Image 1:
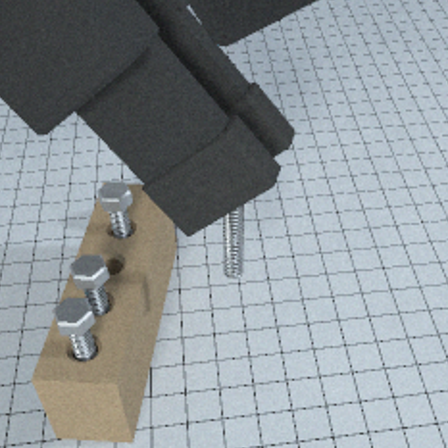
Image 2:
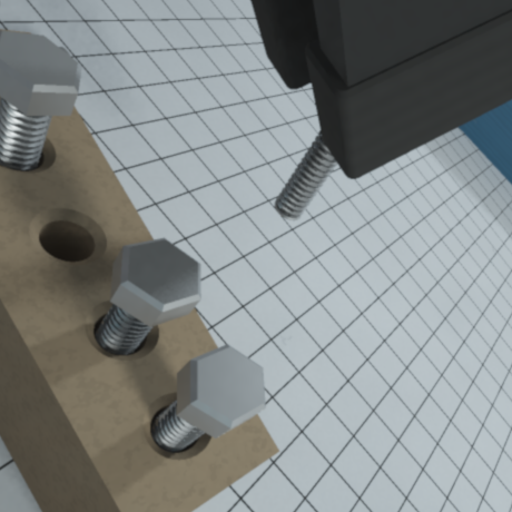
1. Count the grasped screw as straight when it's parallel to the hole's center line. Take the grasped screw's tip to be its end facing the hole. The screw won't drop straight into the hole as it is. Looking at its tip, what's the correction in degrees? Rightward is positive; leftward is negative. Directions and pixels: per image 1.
+4°
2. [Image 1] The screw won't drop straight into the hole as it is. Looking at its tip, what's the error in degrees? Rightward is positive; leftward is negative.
-4°
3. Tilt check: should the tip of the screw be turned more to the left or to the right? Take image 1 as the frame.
right
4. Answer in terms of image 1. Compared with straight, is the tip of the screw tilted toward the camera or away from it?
The tip is tilted 7° toward the camera.
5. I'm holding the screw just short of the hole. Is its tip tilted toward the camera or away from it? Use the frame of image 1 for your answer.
Toward the camera.
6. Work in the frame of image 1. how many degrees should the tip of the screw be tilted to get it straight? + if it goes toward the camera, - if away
-7°
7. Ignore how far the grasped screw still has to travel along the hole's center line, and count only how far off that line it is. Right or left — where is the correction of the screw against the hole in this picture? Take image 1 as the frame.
Left
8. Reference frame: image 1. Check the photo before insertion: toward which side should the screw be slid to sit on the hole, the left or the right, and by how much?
The left, 30.4 mm
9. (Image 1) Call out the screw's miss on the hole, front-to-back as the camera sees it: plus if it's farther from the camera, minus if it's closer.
-12.0 mm
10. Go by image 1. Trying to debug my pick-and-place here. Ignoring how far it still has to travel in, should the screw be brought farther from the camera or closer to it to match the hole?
Farther
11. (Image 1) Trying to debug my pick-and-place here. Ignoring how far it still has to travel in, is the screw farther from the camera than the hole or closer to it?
Closer
